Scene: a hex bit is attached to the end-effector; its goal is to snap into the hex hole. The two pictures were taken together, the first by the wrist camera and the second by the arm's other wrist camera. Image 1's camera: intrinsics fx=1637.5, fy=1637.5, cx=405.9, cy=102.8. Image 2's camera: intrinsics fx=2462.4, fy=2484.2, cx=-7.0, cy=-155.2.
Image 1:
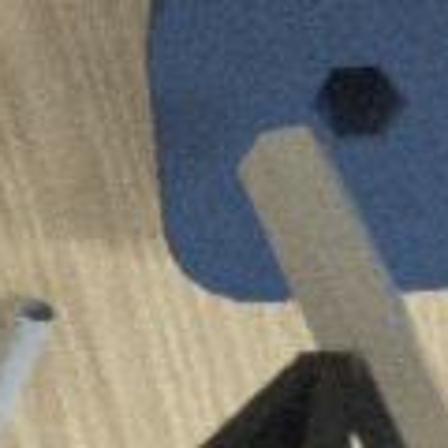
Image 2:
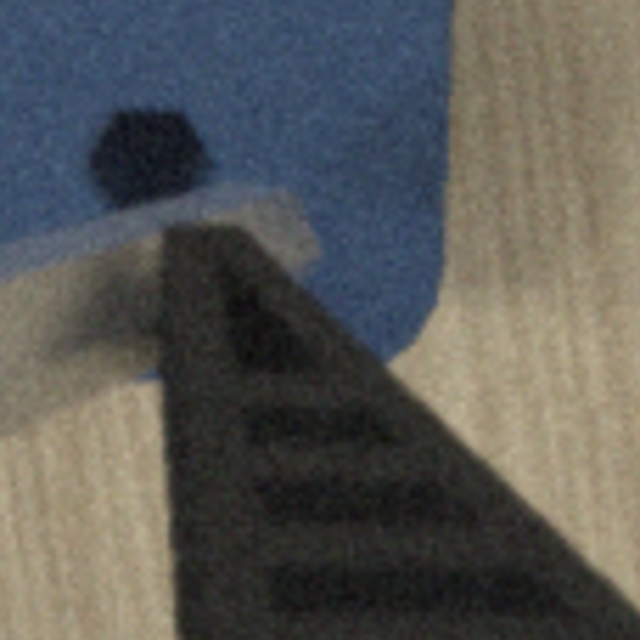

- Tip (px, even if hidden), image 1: (280, 155)
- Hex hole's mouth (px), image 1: (356, 104)
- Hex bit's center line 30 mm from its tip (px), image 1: (392, 391)
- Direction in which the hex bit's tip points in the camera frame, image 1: [-0.36, -0.64, 0.68]
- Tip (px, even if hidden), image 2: (259, 243)
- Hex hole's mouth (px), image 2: (150, 167)
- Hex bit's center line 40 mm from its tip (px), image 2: (32, 327)
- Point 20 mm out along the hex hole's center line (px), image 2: (125, 281)
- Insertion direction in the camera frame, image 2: [0.14, -0.24, 0.96]
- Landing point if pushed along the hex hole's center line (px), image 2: (265, 182)
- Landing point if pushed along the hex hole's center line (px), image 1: (276, 102)
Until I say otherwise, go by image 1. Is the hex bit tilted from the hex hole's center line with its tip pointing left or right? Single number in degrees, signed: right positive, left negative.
-14
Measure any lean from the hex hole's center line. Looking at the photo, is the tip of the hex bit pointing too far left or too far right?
It's pointing too far left.
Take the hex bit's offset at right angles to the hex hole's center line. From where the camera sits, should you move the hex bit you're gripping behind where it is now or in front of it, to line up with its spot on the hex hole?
Behind
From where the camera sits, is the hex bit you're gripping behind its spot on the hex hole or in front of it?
In front
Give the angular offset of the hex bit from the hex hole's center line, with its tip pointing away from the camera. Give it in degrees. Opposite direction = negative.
-17
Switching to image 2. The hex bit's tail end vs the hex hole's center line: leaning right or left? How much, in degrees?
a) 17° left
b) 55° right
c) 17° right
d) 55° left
a
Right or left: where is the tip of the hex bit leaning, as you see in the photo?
right
